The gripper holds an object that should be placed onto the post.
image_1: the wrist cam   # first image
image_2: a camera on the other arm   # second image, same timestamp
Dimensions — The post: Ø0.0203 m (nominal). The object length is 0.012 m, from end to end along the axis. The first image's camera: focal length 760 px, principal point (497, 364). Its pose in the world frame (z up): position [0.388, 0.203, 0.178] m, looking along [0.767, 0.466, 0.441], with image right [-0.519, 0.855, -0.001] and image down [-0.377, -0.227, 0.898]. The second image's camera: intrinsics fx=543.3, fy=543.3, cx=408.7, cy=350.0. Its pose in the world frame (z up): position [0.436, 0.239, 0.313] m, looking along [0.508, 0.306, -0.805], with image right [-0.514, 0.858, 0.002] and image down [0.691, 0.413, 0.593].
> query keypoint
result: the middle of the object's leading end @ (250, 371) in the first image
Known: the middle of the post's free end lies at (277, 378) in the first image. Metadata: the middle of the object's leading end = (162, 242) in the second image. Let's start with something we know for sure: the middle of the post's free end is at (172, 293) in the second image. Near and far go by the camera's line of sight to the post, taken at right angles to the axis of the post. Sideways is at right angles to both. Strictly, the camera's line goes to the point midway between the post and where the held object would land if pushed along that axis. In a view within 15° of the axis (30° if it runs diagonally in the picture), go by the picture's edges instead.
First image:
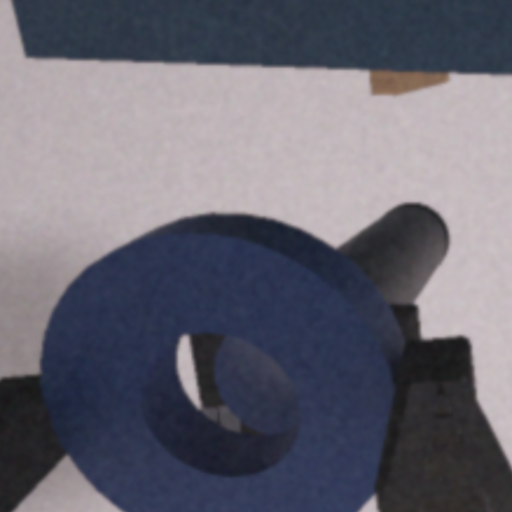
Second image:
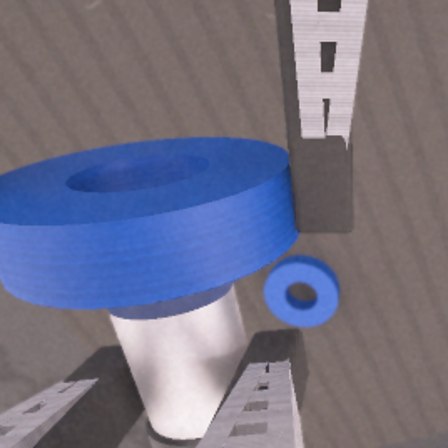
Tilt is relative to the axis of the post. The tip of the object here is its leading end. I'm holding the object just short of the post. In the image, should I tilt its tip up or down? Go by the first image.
Down
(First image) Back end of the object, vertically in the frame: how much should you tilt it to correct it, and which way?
4°, up
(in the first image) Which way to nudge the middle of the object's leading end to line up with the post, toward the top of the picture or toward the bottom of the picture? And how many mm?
Down, 4.0 mm
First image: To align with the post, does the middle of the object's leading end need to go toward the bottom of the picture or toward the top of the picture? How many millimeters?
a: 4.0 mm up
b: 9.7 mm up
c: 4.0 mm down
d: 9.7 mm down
c
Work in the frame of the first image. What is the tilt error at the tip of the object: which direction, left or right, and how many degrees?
Left, 2°
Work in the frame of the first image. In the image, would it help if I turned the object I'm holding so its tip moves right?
Yes
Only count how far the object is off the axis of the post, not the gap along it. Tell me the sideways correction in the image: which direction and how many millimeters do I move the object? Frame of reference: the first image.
Right, 0.9 mm
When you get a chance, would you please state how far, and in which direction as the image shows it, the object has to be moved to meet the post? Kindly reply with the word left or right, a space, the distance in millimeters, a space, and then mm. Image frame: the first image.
right 0.9 mm
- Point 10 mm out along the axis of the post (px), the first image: (254, 402)
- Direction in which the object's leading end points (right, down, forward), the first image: [0.03, -0.40, 0.92]
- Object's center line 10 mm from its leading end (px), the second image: (144, 183)
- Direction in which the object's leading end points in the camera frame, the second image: [0.04, 0.83, 0.56]
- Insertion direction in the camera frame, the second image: [0.07, 0.87, 0.49]
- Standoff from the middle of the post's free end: 7.8 mm
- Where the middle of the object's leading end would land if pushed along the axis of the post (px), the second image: (175, 284)
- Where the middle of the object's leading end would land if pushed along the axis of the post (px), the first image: (269, 354)
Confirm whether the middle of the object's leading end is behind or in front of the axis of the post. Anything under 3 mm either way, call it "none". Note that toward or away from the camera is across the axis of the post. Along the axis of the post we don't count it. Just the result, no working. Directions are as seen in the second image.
Behind
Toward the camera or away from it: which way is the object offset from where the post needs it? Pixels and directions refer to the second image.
Away
